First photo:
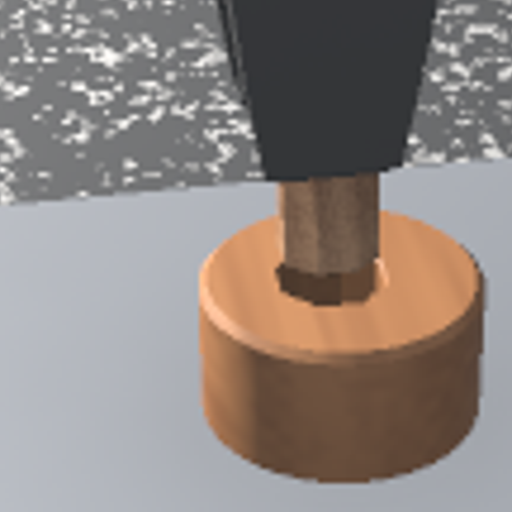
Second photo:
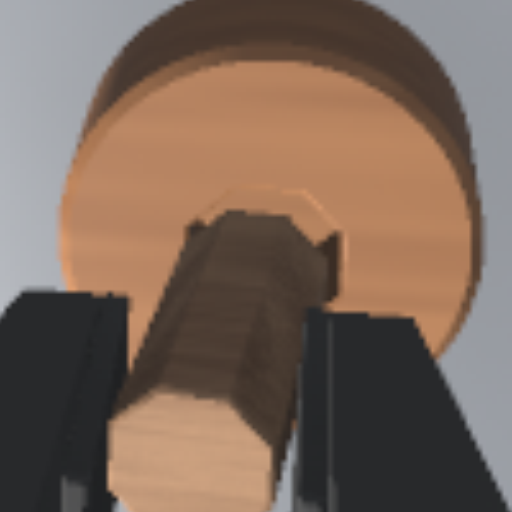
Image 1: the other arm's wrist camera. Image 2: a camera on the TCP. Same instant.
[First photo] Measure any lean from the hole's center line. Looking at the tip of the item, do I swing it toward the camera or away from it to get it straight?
Away
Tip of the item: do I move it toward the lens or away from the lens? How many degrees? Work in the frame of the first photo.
Away from the lens, 6°
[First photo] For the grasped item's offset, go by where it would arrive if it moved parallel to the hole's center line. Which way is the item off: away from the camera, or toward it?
away
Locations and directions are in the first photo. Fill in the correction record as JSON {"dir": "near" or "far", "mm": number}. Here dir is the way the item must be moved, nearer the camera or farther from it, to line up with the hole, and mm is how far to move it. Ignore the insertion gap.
{"dir": "near", "mm": 0.8}
